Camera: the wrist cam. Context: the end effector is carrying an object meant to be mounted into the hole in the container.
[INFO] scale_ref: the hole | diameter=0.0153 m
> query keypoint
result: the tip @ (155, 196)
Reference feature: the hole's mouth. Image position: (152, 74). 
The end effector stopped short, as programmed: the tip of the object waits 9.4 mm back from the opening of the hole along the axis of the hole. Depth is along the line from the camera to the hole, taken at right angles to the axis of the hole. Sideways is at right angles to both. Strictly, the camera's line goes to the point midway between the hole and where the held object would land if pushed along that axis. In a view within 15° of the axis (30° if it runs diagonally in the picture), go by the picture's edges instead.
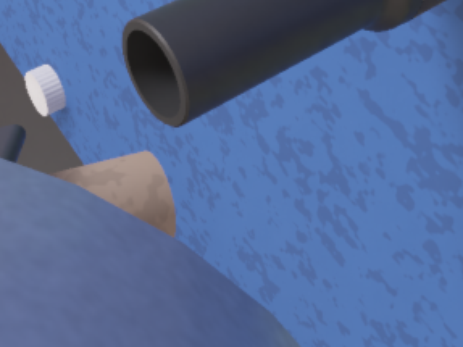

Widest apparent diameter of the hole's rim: 95 px
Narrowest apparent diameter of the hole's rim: 39 px
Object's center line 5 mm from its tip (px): (124, 206)
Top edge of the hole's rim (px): (130, 32)
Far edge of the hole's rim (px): (136, 85)
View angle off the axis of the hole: 65.6°
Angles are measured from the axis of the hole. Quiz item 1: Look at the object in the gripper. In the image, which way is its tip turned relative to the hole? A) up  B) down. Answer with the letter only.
B
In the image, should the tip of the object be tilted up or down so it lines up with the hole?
up
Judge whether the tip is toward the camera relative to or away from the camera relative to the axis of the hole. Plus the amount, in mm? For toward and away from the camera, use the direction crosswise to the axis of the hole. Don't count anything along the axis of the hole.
2.0 mm toward
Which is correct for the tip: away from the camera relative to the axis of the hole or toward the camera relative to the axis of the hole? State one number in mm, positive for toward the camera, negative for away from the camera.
2.0
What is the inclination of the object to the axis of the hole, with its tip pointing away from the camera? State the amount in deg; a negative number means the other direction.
-1.9
